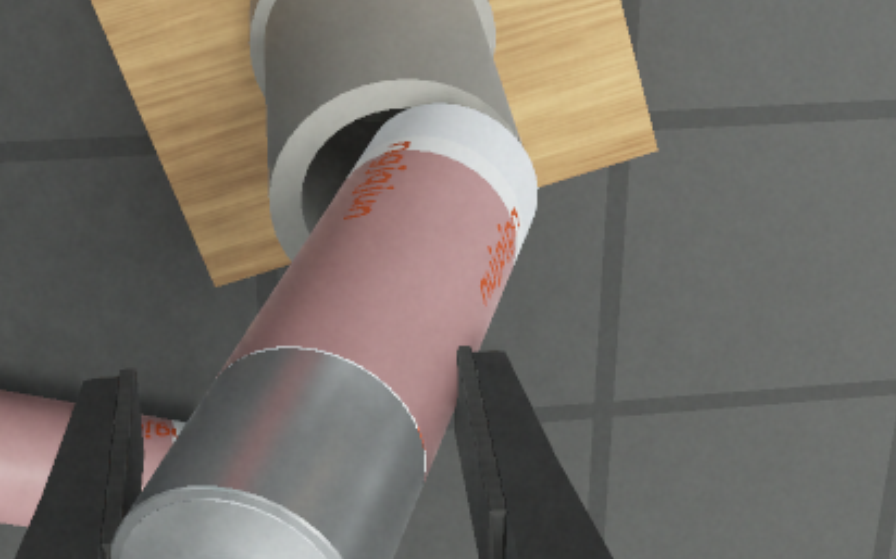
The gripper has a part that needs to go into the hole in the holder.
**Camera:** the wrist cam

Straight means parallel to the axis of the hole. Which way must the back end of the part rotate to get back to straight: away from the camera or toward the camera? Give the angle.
Away from the camera, 5°
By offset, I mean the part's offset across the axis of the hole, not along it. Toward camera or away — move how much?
2.6 mm away from the camera.
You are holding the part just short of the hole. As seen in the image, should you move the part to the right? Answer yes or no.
No
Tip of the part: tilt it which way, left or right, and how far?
20° to the left
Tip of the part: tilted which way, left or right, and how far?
20° to the right
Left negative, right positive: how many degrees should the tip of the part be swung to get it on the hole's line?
-20°
